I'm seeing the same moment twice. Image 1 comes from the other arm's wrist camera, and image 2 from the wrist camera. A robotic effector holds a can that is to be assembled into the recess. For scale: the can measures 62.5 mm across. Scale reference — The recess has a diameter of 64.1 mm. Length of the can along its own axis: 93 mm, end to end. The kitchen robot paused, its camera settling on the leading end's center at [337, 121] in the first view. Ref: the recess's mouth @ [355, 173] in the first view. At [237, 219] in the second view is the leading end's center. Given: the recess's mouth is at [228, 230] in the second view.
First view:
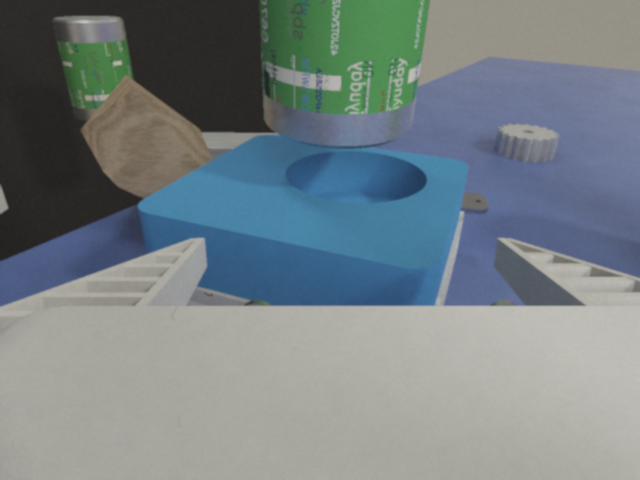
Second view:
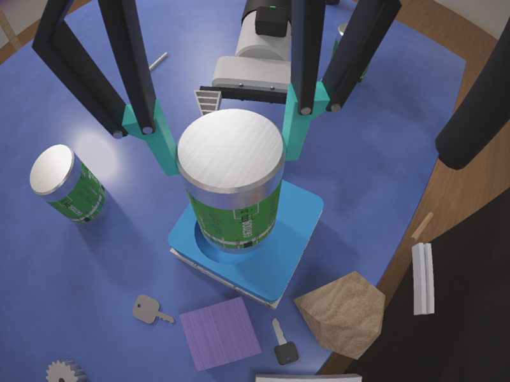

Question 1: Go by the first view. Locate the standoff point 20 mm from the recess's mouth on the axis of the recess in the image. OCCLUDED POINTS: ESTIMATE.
[358, 130]

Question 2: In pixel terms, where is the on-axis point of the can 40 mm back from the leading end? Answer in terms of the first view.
[343, 19]

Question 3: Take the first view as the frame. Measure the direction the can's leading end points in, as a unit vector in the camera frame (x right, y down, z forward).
[-0.03, 0.83, 0.56]

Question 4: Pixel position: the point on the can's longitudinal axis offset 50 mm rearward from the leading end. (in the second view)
[234, 186]

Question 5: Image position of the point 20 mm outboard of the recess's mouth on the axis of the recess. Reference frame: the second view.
[226, 222]

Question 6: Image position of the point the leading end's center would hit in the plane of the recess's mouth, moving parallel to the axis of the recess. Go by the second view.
[239, 229]

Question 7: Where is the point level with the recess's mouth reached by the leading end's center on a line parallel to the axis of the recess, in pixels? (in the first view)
[335, 174]

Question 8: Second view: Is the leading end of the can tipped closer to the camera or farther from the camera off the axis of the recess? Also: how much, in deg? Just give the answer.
Closer, 4.9°

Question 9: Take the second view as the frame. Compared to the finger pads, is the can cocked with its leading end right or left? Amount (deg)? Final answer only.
Left, 0.8°
